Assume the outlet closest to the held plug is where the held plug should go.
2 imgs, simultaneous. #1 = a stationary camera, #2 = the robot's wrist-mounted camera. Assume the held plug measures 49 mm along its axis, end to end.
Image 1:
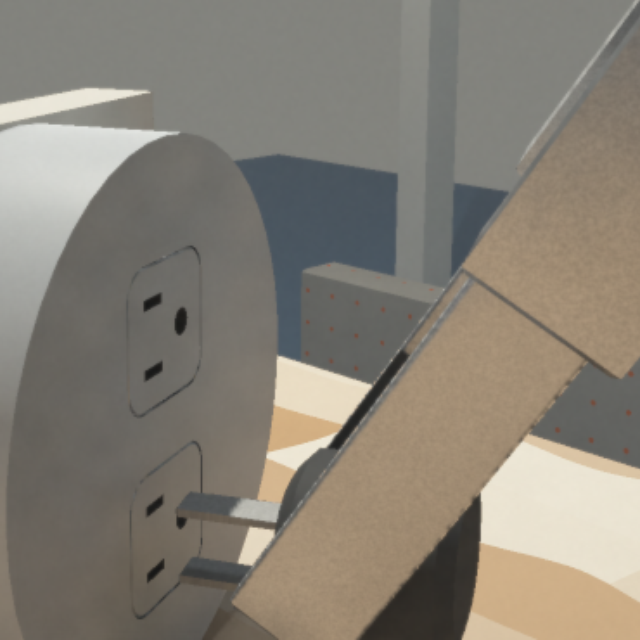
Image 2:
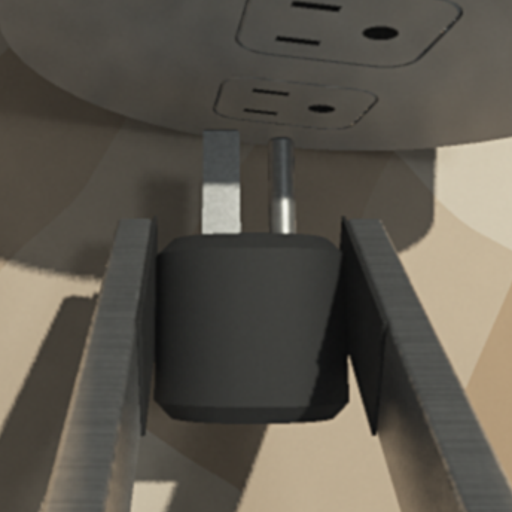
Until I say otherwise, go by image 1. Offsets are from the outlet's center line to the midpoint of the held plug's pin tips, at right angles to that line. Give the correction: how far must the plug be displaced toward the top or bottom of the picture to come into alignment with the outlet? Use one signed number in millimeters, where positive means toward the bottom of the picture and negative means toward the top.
+1.7 mm
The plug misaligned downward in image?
No
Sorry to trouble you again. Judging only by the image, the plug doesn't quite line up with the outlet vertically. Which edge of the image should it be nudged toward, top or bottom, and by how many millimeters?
Bottom, 1.7 mm
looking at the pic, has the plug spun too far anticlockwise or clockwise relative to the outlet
anticlockwise
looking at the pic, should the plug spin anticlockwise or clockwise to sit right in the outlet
clockwise
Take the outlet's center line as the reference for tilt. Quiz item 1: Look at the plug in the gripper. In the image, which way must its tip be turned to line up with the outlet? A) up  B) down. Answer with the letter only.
A
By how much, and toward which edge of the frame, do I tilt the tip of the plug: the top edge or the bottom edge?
2° toward the top edge
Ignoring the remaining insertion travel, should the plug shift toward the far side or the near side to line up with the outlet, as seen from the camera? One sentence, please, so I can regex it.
It should shift toward the far side.
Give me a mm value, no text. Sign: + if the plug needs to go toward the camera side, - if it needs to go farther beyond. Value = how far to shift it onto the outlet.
-10.5
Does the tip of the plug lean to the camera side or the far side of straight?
It leans to the camera side, by 5°.
